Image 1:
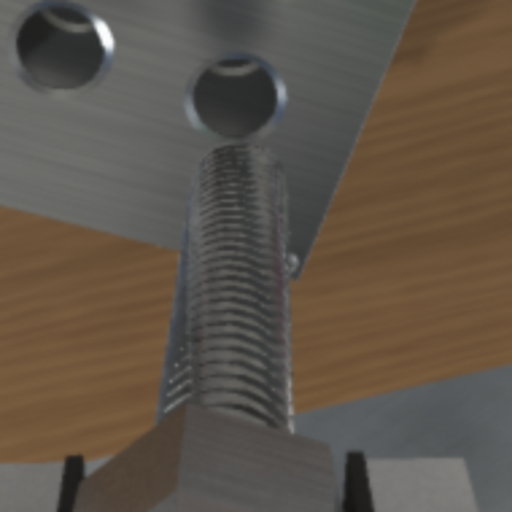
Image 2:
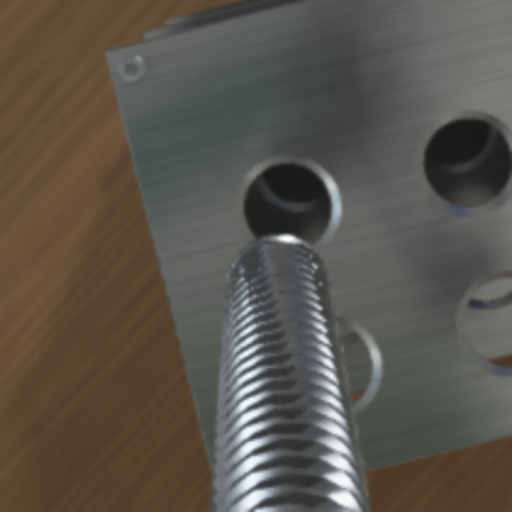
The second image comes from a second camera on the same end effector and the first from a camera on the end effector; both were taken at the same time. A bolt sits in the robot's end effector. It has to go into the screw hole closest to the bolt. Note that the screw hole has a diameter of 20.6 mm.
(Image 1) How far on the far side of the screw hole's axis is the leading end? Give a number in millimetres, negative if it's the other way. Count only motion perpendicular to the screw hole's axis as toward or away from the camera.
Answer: -2.2
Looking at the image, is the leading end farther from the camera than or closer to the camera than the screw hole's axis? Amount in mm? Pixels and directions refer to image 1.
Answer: 2.2 mm closer
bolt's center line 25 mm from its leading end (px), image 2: (281, 346)
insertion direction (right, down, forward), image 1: [-0.02, -0.57, 0.82]
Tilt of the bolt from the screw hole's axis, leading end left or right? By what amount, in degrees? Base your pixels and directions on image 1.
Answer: 2 degrees right
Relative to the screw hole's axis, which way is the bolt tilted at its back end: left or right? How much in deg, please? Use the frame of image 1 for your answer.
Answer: 2 degrees left
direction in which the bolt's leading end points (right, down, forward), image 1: [0.02, -0.48, 0.88]
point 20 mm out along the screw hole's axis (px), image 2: (281, 234)
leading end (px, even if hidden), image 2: (278, 283)
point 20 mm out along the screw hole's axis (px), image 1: (237, 138)
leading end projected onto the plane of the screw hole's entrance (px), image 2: (293, 216)
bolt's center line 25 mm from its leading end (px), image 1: (236, 235)
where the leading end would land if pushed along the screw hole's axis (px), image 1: (235, 91)
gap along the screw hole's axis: 44.7 mm
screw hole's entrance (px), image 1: (235, 100)
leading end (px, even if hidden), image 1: (239, 183)
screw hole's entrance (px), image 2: (287, 208)
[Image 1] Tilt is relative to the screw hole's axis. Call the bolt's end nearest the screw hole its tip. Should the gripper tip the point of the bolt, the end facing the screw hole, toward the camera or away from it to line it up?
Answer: Toward the camera
